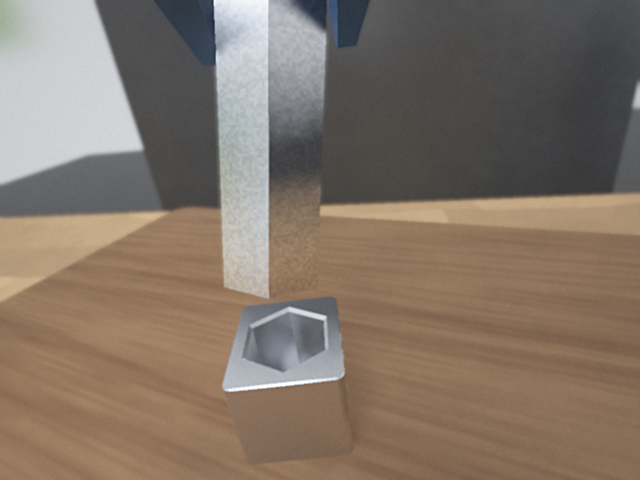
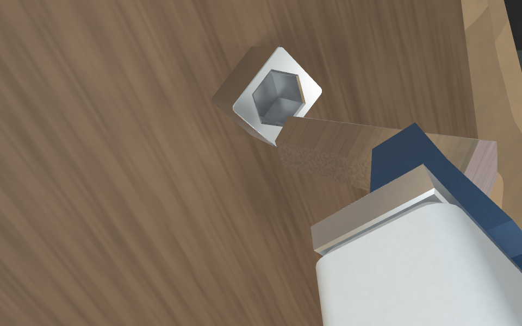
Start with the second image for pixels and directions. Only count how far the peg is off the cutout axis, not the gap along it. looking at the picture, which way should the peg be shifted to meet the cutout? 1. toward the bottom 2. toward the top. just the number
2
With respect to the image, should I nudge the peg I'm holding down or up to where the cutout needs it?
up
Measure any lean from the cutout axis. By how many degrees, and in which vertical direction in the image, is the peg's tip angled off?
7° down
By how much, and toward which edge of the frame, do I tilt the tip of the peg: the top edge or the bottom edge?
7° toward the top edge
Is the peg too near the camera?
Yes
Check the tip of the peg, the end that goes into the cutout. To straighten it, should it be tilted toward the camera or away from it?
Away from it
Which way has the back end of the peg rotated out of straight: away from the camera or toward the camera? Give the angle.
Away from the camera, 13°
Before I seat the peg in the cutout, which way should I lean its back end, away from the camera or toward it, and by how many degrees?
Toward the camera, by 13 degrees.
